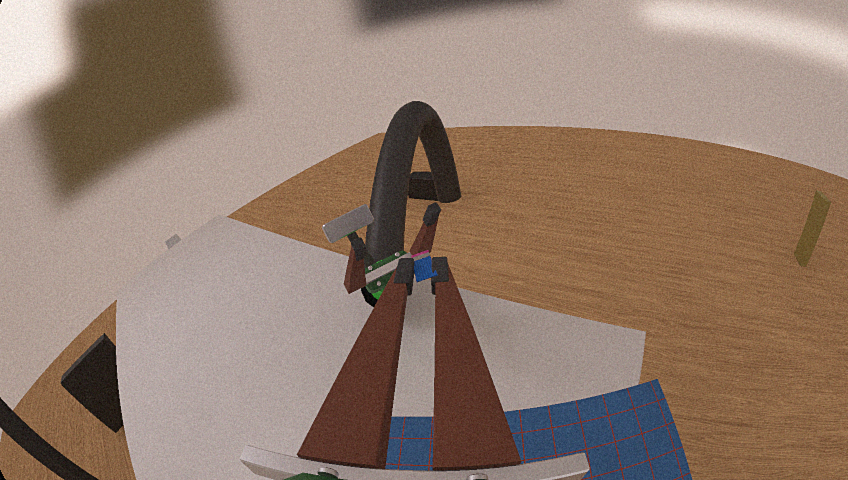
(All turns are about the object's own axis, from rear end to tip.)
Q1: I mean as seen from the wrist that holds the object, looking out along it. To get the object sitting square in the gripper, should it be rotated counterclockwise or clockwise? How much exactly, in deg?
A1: 14.6° clockwise

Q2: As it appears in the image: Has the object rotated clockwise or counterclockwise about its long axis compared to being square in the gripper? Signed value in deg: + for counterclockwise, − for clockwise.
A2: +14.6

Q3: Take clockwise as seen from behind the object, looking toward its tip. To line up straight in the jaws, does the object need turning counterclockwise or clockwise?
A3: Clockwise

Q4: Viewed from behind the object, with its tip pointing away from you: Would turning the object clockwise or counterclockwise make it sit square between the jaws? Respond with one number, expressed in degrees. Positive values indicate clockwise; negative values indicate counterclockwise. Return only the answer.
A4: +14.6
